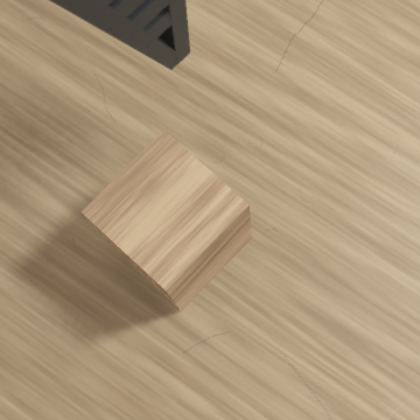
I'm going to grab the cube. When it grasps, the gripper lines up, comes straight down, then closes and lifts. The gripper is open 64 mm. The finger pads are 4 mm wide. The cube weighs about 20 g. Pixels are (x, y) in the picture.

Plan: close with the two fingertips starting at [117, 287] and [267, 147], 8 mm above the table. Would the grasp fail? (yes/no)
no
